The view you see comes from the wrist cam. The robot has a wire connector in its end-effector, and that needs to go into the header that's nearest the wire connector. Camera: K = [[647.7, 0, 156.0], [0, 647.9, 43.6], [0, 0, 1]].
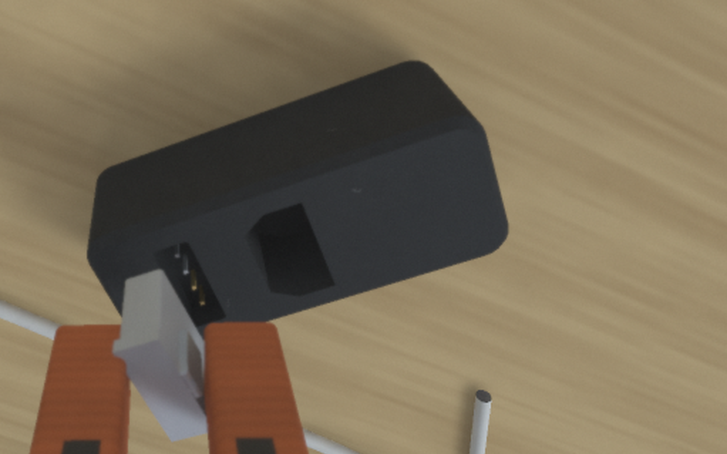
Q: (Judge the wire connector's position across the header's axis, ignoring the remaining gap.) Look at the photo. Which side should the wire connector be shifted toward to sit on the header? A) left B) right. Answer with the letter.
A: B
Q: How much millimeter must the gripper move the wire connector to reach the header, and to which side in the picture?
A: 4.3 mm to the right
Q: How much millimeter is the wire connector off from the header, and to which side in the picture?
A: 4.3 mm to the left
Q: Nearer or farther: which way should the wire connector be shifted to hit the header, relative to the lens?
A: Farther
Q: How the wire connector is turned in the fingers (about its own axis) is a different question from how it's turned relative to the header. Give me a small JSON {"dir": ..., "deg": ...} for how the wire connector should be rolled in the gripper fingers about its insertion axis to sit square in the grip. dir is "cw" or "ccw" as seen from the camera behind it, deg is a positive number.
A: {"dir": "cw", "deg": 23}
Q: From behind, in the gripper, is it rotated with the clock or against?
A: against
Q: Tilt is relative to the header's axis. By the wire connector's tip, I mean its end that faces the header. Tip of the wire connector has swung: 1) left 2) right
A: 2
